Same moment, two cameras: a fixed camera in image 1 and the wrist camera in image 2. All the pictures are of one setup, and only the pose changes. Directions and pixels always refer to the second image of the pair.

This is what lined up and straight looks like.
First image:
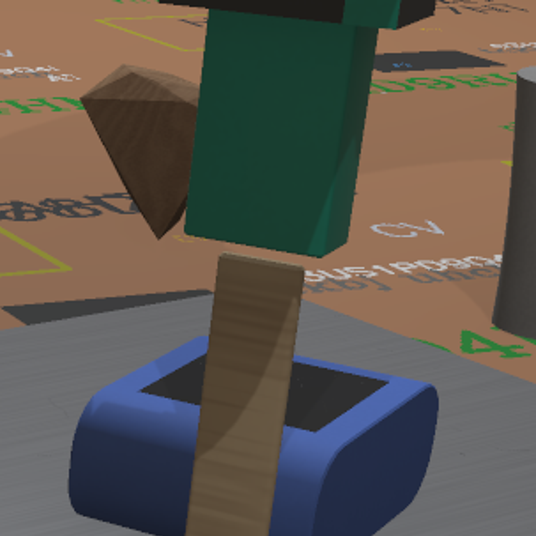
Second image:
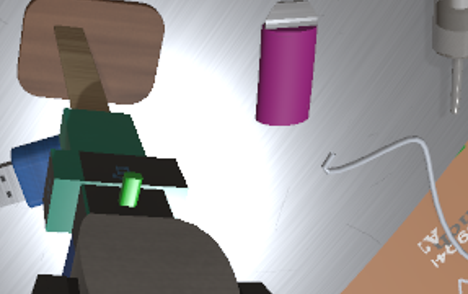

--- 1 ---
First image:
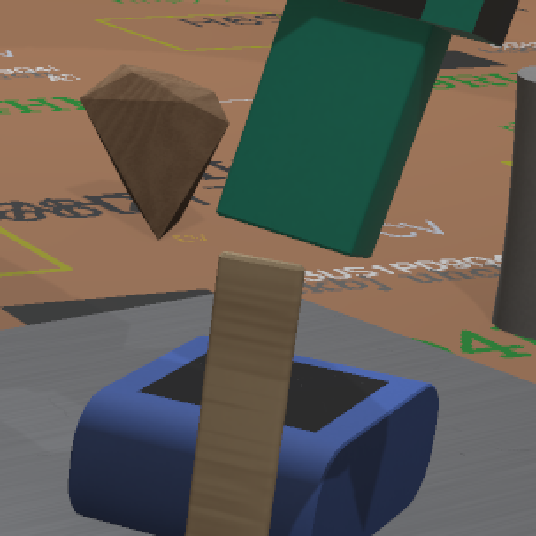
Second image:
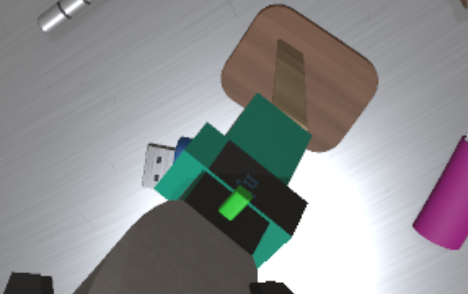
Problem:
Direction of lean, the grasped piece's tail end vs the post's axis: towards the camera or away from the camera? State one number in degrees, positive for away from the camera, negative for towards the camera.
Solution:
8
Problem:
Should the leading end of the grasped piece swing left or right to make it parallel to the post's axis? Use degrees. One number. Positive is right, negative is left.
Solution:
-14
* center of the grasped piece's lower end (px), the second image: (276, 124)
